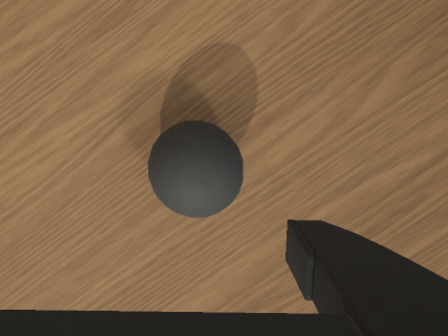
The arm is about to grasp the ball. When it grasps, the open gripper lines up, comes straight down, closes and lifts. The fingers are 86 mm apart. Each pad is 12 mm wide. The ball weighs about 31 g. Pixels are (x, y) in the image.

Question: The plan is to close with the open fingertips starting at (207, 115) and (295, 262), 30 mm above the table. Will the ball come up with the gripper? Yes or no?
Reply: No
